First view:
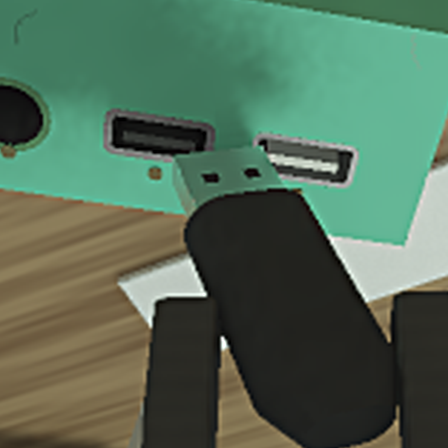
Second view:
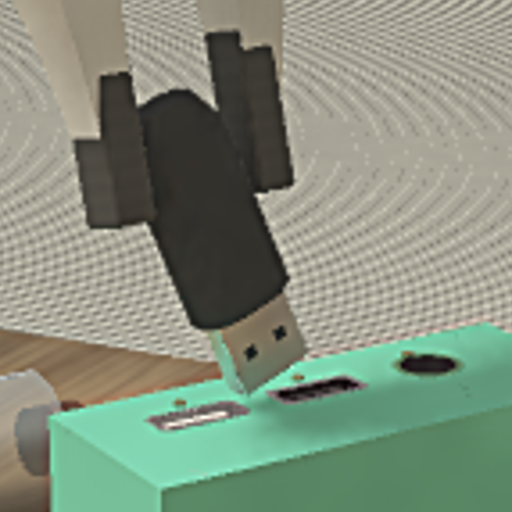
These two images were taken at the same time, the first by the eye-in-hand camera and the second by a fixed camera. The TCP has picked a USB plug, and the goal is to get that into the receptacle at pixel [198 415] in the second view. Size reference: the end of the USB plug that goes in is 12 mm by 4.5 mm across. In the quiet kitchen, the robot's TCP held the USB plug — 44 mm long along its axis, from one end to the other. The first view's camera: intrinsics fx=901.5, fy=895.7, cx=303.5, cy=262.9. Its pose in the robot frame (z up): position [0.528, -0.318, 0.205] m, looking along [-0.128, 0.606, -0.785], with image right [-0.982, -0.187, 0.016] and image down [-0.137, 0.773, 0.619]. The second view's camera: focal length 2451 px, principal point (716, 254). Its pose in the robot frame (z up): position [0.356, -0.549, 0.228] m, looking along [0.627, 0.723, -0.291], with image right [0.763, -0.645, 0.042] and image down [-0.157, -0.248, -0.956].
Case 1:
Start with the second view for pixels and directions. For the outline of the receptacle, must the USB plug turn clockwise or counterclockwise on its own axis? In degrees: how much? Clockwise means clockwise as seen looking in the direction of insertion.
clockwise, 4°

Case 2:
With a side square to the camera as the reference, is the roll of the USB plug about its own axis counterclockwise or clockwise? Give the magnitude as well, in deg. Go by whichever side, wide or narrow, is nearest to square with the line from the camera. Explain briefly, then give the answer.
Across its tip, its midline runs from (237, 394) to (302, 350)
Square to the camera, that would run from (231, 388) to (309, 356)
So it's rolled about 25° counterclockwise
Final answer: counterclockwise, 25°

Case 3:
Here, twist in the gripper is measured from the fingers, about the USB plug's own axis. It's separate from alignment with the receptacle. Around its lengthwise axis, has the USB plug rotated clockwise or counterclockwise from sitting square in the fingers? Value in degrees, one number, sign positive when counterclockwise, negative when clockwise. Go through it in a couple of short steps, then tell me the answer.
Across its tip, its midline runs from (237, 394) to (302, 350)
Square in the fingers, that would run from (242, 395) to (298, 349)
So it's rolled about 9° clockwise
Final answer: -9

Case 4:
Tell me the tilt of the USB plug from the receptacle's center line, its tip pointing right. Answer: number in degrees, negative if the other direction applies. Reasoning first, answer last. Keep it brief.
Tip at (270, 372)
30 mm back along its center line: (195, 194)
If it were straight, that would be at (268, 171)
The difference has a component of 72.8 px left
At about 7.29 px/mm, that's 72.8 / 7.29 = 10.0 mm
Its rear end leans asin(10.0 / 30) = 19° that way, so its tip points right
Final answer: 19

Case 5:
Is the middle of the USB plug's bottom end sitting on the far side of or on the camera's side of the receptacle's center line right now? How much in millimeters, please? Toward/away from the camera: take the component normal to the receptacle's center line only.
far side, 5.4 mm

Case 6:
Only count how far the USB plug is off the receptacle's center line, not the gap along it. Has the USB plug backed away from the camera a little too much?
Yes

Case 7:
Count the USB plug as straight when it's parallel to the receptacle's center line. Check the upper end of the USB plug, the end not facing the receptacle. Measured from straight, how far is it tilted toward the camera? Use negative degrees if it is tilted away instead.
8°

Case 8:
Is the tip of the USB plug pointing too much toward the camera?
No
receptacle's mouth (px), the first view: (303, 160)
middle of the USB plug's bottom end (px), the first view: (216, 163)
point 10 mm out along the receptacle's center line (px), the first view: (304, 202)
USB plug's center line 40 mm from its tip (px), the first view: (333, 396)
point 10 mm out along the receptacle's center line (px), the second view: (197, 349)
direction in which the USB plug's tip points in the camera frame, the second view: [0.26, 0.85, 0.46]
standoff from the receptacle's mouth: 4.3 mm
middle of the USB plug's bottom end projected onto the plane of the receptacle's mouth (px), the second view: (270, 400)
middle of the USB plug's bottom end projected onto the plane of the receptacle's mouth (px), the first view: (218, 146)

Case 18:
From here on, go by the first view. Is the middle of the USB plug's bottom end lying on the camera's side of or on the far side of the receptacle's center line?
camera's side

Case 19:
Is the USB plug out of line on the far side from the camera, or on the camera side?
On the camera side, 1.7 mm.

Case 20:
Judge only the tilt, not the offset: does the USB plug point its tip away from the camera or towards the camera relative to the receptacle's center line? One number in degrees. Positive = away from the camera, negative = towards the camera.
-5

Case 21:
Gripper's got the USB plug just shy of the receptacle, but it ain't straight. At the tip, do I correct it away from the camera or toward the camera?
Away
